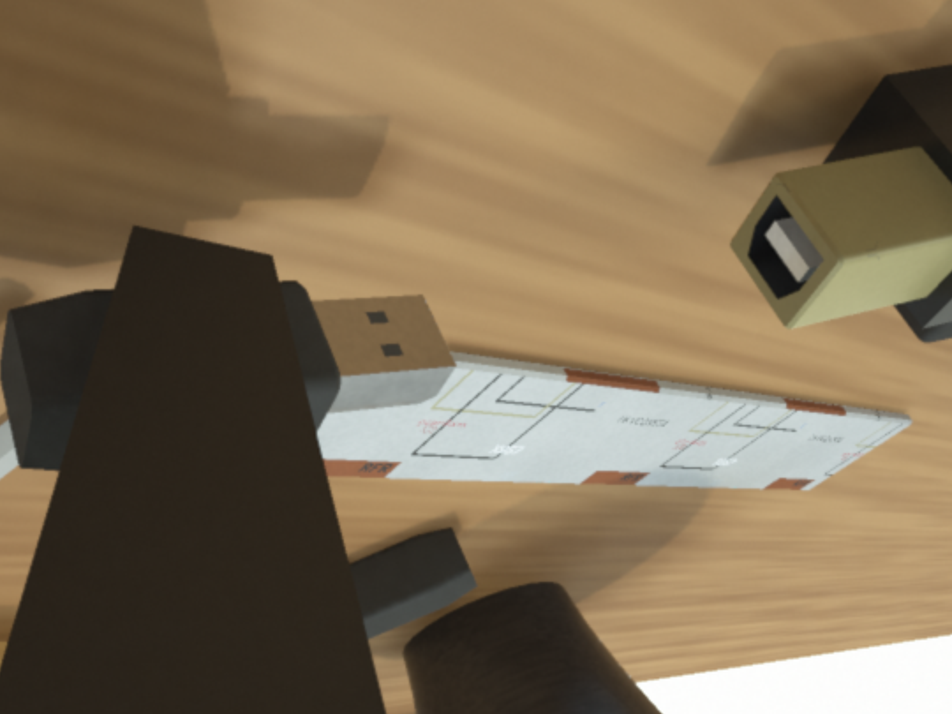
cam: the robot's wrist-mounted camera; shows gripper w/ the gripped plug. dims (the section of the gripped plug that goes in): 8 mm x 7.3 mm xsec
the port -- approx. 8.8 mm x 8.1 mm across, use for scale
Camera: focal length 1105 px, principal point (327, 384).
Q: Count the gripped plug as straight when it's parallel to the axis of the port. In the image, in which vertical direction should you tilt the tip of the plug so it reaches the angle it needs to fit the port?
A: Up
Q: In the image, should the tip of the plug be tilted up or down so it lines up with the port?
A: up
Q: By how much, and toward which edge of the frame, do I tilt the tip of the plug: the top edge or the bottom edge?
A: 7° toward the top edge
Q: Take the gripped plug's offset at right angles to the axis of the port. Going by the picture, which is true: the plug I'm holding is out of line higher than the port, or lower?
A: lower
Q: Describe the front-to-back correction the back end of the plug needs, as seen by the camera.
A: Leaning away from the camera
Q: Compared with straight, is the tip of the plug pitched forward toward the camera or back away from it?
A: The tip is pitched back away from the camera.
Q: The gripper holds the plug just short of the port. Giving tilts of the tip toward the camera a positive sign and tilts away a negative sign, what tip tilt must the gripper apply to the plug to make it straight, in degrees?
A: +9°
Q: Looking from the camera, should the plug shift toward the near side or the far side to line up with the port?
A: Far side
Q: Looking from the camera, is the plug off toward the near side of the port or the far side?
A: Near side
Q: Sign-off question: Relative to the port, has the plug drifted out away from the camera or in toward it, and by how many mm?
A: In toward the camera, 2 mm
